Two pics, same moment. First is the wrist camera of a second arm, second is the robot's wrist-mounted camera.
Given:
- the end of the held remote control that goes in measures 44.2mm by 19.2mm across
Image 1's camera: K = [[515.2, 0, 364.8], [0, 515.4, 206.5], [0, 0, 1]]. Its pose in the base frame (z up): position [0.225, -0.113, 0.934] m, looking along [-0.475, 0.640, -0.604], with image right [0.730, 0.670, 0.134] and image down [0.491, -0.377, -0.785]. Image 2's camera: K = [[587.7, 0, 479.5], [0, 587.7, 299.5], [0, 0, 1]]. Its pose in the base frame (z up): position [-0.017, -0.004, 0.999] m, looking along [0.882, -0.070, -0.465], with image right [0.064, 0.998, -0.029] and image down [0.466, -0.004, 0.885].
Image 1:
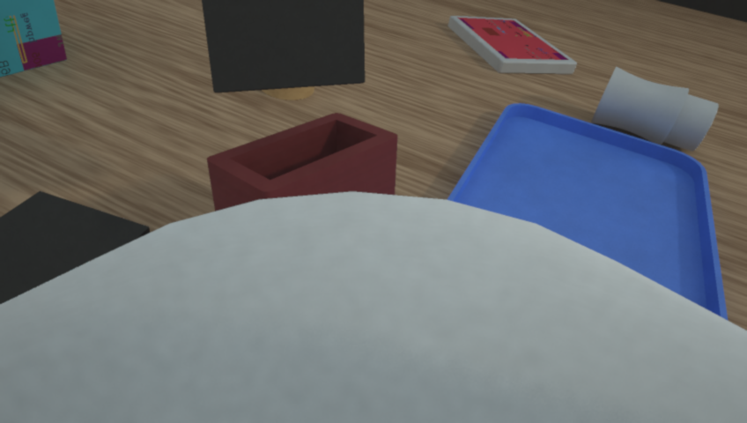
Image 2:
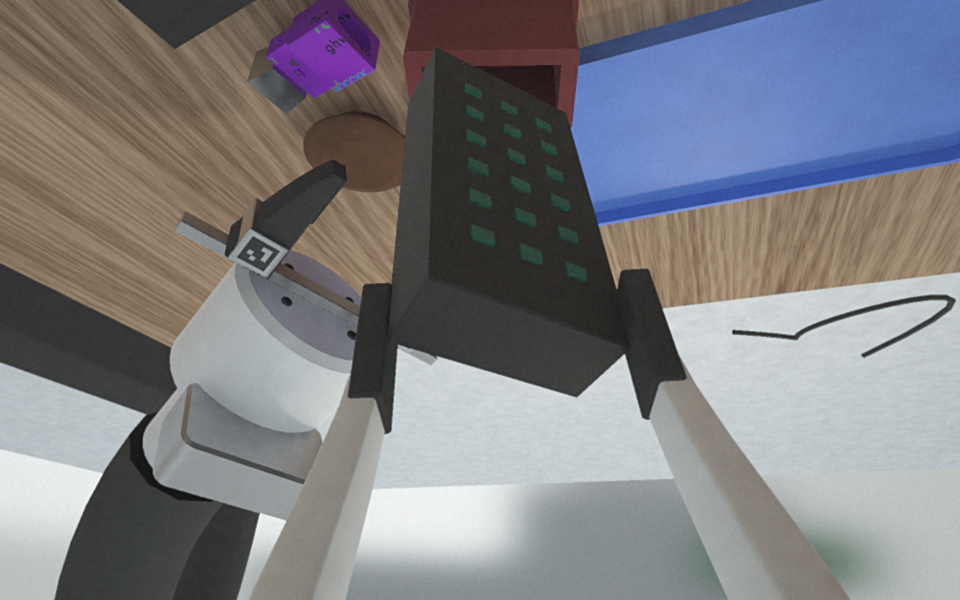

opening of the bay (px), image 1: [307, 146]
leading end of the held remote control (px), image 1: [287, 83]
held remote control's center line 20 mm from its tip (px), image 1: [282, 13]
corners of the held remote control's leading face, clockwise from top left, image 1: [213, 82], [347, 74], [363, 83], [215, 93]
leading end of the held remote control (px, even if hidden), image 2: [488, 107]
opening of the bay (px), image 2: [491, 93]
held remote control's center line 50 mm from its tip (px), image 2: [498, 208]
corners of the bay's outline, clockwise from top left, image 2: [421, 66], [561, 64], [557, 118], [427, 119]
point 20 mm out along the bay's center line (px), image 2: [489, 130]
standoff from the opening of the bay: 18.9 mm
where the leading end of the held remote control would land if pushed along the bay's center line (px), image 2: [489, 72]
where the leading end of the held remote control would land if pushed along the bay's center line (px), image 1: [291, 139]
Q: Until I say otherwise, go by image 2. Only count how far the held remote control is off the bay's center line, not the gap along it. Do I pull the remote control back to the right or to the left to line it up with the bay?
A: right
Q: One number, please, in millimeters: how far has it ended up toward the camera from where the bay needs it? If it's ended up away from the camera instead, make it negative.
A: +7.4 mm
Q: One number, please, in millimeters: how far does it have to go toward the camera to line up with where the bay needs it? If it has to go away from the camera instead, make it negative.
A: -7.4 mm
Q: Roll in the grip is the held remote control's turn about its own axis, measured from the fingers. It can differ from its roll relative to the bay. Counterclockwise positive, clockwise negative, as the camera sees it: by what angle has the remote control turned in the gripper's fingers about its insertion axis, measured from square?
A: -30.3°
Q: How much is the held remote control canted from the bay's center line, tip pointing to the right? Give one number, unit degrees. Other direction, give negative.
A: -4.1
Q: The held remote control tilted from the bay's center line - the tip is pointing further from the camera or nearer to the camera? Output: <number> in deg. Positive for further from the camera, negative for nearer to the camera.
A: 6.9
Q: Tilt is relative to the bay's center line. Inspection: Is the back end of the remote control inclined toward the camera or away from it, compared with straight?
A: The back end is inclined 6.9° toward the camera.
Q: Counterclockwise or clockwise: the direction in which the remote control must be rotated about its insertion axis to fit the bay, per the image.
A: counterclockwise
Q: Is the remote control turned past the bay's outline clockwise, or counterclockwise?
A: clockwise
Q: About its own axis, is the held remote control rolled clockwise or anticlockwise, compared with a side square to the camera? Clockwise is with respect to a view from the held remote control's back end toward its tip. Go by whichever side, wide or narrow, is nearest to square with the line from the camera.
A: clockwise
